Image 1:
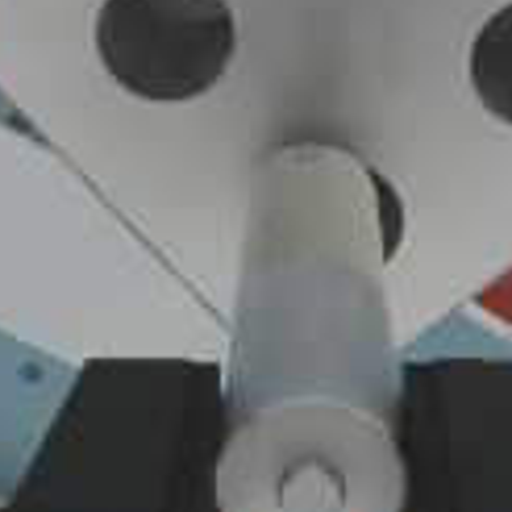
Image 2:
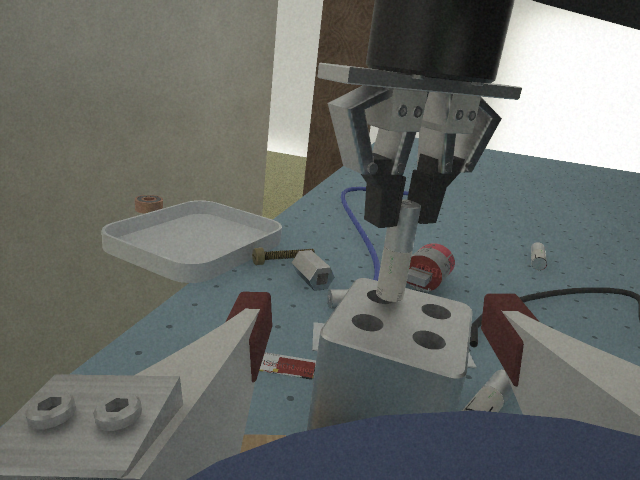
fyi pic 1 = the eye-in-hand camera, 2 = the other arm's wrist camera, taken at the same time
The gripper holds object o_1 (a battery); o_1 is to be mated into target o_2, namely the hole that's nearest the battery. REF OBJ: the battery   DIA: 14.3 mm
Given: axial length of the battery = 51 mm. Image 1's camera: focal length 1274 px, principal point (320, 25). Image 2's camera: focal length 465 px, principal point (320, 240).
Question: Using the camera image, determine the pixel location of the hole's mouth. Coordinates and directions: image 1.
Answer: (337, 222)
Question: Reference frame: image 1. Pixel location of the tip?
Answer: (312, 203)
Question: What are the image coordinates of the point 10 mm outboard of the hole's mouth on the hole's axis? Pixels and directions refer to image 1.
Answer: (339, 262)
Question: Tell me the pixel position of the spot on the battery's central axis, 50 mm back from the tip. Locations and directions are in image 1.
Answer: (310, 486)
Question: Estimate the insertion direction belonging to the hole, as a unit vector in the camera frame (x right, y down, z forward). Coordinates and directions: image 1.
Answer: [0.00, -0.26, 0.96]
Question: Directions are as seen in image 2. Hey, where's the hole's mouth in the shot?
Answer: (380, 296)
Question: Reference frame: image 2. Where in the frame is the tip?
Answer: (389, 295)
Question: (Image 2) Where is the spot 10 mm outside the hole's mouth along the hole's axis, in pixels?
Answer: (384, 279)
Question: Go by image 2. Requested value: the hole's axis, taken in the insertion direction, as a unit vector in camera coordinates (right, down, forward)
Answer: [-0.12, 0.92, 0.36]
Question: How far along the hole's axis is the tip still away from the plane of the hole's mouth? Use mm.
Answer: 2 mm
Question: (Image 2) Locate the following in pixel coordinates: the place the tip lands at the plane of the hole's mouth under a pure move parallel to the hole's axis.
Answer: (389, 298)
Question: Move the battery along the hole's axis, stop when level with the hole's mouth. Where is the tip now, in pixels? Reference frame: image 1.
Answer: (312, 196)
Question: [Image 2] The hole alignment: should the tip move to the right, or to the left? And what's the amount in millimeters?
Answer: left, 4 mm
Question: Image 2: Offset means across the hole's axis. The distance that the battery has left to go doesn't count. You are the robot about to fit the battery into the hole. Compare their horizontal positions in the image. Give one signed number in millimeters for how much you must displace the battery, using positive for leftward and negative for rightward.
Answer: +4 mm
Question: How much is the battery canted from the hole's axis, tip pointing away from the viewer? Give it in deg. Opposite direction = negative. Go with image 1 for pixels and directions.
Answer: -1
